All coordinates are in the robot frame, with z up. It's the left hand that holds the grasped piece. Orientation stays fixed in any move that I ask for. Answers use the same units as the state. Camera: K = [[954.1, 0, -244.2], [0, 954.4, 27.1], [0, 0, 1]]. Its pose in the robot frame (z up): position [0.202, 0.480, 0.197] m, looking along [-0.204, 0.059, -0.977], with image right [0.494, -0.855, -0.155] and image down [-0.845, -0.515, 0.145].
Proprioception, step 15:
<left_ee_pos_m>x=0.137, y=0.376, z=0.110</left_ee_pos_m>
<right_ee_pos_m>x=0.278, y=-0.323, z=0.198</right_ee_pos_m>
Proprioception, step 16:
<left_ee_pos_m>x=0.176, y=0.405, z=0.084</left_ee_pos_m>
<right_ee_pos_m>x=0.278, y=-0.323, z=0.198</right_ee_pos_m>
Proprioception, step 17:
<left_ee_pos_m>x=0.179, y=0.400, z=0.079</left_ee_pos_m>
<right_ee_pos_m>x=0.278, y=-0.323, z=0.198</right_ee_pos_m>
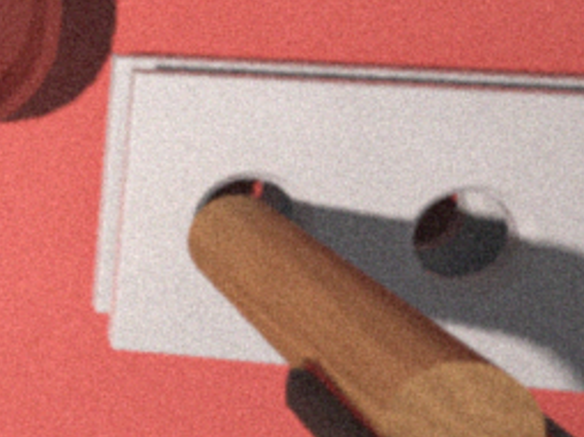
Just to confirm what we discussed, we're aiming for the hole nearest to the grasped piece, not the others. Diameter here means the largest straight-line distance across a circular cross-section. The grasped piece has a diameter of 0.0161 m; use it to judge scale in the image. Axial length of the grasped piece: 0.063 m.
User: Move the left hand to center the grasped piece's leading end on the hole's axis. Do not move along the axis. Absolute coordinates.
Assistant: x=0.182, y=0.398, z=0.079

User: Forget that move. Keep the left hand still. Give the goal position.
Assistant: x=0.179, y=0.400, z=0.079

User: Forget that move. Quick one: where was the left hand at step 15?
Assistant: x=0.137, y=0.376, z=0.110

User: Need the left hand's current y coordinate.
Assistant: 0.400
